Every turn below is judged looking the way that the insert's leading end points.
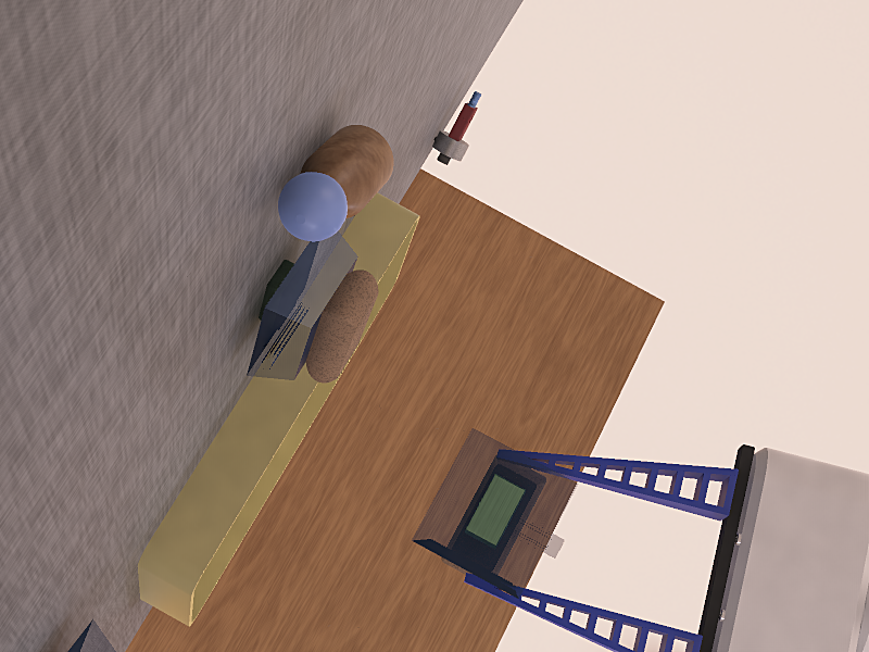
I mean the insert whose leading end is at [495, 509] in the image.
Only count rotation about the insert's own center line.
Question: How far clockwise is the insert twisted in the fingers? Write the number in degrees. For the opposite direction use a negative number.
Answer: -13
